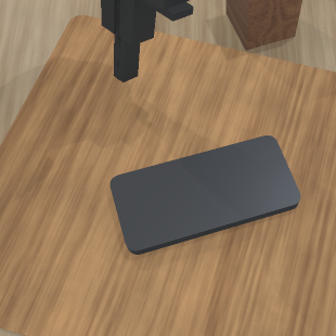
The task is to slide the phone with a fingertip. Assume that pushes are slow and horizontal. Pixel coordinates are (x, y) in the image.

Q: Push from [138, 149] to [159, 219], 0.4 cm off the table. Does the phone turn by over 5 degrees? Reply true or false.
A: true
